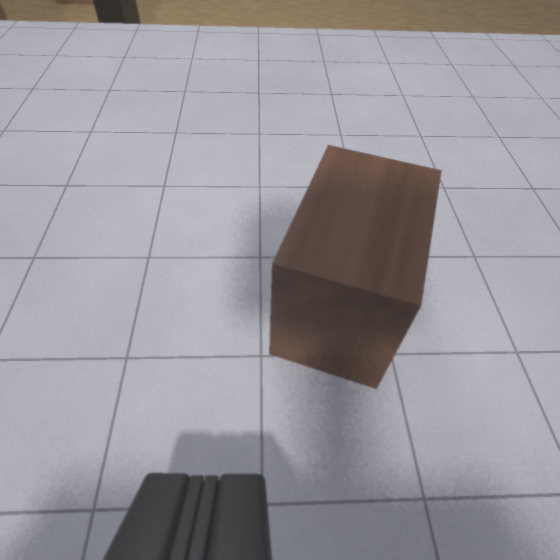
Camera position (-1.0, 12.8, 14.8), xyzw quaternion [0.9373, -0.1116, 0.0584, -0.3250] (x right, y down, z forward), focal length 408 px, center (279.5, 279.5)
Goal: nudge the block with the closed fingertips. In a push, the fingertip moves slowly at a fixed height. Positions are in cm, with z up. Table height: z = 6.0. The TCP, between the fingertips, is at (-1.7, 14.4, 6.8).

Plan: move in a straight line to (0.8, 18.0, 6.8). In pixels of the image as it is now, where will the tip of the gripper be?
(286, 310)

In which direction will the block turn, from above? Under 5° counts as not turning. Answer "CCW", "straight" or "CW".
CW

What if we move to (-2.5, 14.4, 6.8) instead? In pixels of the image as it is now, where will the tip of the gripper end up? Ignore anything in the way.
(158, 513)

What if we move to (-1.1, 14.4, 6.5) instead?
(235, 497)

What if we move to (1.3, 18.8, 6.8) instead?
(297, 280)

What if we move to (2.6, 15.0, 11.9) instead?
(556, 237)

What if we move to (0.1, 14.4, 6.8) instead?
(304, 474)
